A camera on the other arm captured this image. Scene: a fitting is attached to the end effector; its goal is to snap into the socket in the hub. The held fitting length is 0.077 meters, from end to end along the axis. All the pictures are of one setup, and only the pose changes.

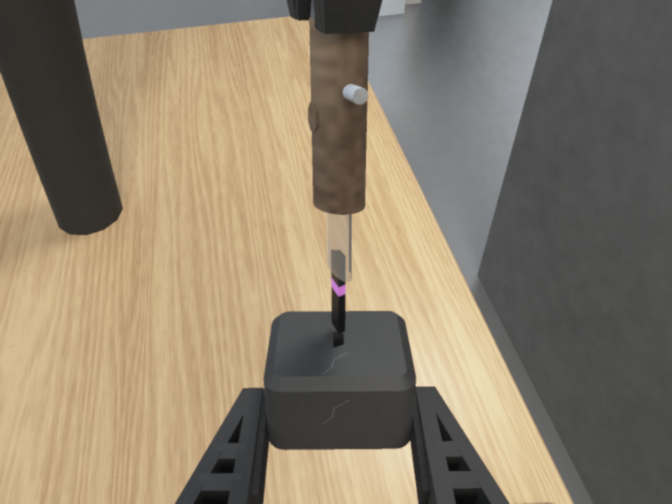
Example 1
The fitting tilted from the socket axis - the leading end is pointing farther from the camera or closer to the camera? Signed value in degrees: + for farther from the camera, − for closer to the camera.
-6
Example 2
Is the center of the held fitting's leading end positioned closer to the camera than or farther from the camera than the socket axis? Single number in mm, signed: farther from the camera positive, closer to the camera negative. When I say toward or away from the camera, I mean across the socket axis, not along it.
1.4
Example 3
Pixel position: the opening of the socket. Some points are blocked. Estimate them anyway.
[338, 338]

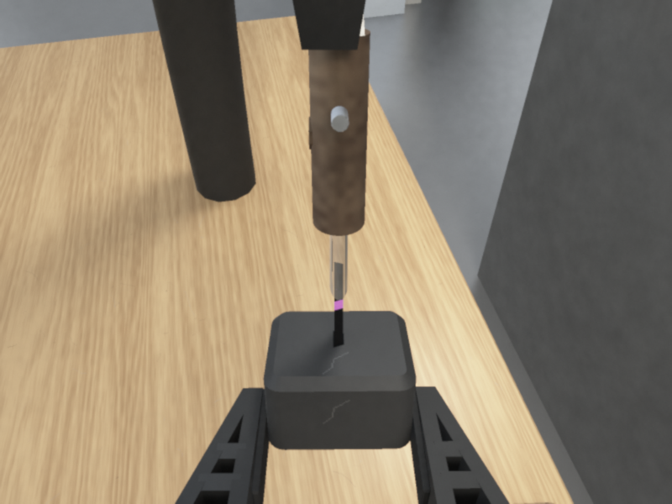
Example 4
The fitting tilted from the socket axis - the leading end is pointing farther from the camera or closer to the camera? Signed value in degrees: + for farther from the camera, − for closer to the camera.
0
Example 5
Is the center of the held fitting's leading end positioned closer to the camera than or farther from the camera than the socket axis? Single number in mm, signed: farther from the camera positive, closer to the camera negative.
0.0
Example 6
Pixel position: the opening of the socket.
[338, 338]

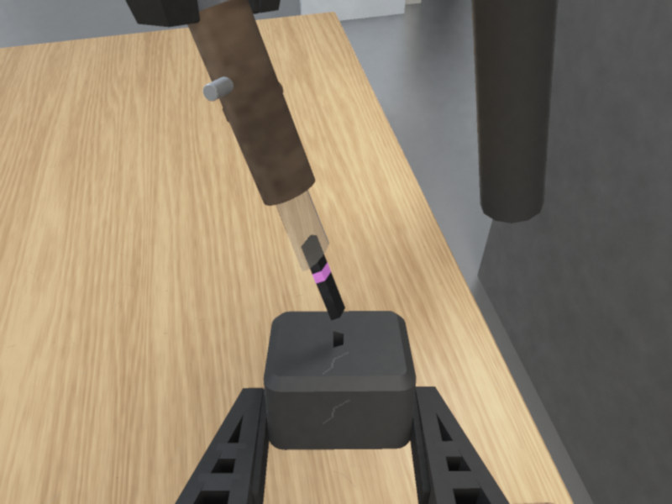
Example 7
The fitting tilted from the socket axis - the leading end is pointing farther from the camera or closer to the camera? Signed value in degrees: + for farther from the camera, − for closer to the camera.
-5
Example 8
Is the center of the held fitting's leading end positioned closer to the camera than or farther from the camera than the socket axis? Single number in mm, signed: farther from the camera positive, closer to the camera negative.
-0.1
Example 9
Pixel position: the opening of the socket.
[338, 338]

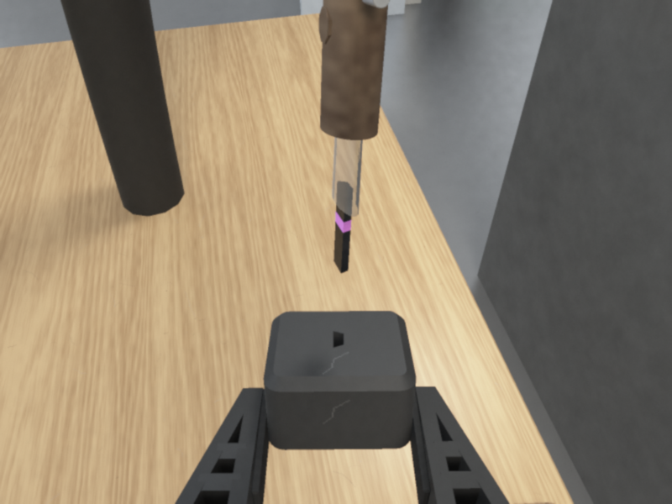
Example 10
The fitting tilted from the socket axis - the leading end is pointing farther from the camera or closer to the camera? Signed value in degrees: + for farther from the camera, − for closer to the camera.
0
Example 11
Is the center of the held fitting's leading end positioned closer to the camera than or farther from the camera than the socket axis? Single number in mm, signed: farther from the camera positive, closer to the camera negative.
1.0
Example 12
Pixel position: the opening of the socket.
[338, 338]

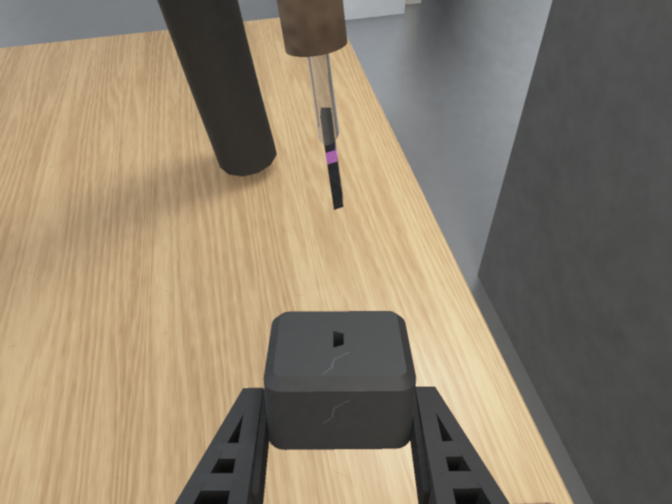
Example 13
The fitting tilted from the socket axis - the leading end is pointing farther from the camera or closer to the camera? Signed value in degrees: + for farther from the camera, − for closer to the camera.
4
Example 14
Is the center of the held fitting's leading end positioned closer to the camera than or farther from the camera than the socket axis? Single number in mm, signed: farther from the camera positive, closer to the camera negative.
0.0
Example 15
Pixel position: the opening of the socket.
[338, 338]

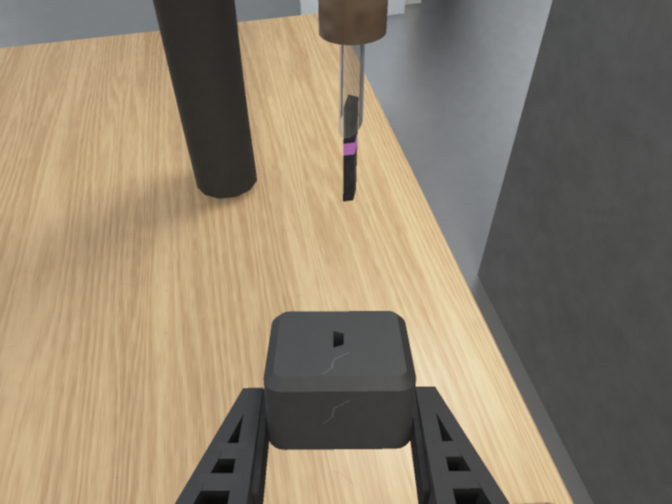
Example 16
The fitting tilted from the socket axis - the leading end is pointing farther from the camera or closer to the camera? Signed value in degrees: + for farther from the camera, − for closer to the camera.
9
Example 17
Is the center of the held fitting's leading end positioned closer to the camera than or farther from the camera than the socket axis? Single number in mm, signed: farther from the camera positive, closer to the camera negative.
-2.3
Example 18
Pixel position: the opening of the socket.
[338, 338]

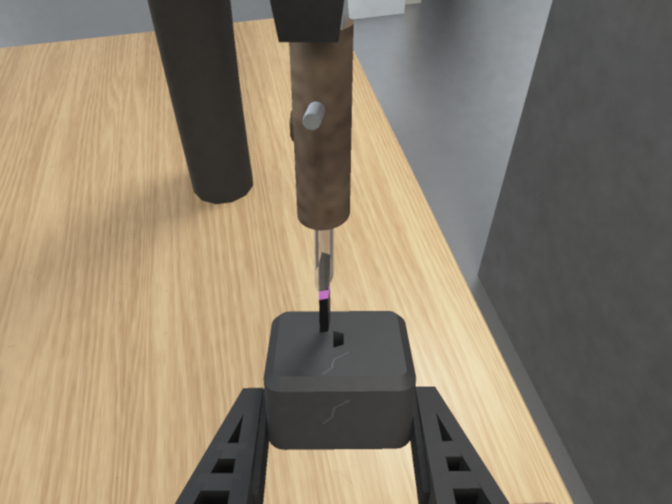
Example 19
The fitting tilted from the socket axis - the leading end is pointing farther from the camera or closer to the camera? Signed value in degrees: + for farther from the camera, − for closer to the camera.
5
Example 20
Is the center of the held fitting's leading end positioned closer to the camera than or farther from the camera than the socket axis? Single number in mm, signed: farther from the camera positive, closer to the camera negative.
1.5
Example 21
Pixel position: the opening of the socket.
[338, 338]

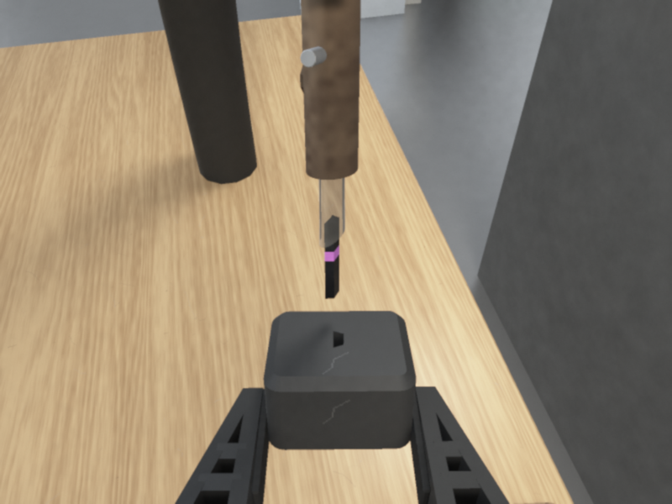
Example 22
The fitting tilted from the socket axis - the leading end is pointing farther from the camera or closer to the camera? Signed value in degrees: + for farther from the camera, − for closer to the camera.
-3
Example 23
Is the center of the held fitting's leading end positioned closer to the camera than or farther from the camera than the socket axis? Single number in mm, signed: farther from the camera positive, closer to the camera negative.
5.5
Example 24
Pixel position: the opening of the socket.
[338, 338]
